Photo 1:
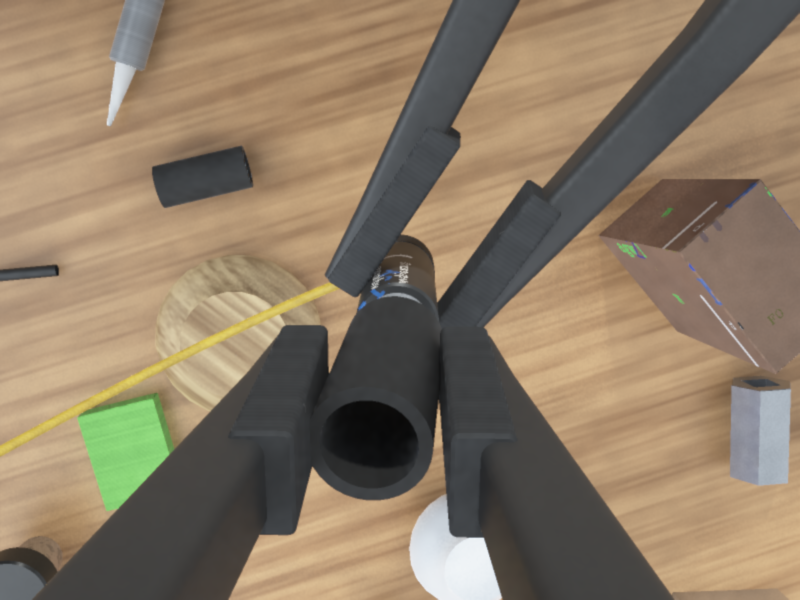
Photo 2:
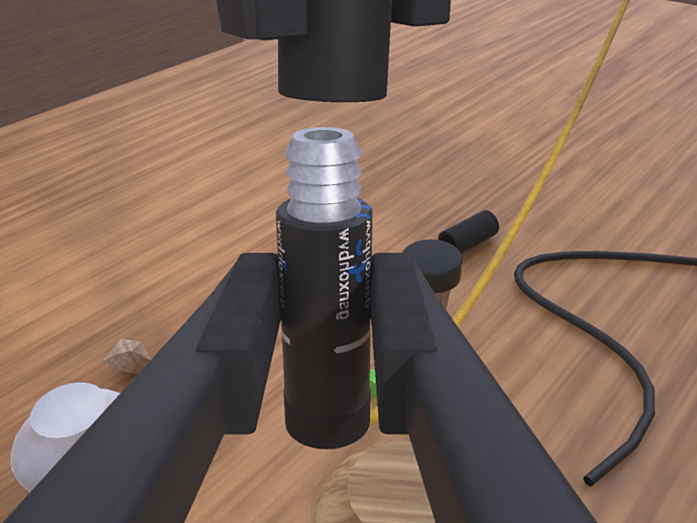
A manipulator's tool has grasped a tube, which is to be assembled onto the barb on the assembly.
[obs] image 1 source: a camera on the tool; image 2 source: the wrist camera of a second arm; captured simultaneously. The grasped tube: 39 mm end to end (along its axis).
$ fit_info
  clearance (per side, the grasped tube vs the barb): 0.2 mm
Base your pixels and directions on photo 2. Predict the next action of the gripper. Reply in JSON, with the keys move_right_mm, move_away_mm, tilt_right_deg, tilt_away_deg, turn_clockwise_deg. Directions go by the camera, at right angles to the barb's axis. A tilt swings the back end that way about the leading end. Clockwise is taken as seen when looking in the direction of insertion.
{"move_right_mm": -1.8, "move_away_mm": 3.2, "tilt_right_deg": -2, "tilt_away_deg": -5, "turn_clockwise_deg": 0}
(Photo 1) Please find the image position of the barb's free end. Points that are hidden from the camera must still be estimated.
[395, 345]
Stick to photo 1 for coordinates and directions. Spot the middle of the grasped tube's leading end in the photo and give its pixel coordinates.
[395, 341]
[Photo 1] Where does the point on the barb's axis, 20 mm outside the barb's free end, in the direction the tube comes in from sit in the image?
[393, 384]
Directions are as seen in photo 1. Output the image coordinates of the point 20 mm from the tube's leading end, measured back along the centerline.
[383, 387]
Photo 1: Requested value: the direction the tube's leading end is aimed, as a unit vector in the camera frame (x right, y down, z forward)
[0.09, -0.33, 0.94]
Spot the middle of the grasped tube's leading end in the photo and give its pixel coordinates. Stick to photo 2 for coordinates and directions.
[332, 94]
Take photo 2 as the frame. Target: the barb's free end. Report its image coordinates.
[322, 135]
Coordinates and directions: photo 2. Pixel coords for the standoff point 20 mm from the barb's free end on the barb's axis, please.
[321, 18]
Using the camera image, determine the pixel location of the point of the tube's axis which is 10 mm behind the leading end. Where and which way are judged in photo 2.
[334, 33]
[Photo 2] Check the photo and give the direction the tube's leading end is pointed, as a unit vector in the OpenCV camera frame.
[-0.04, 0.93, 0.36]
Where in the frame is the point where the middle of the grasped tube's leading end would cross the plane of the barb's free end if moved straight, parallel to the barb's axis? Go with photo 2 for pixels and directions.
[333, 140]
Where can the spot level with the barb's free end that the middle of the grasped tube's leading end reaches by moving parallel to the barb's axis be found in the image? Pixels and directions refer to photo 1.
[396, 328]
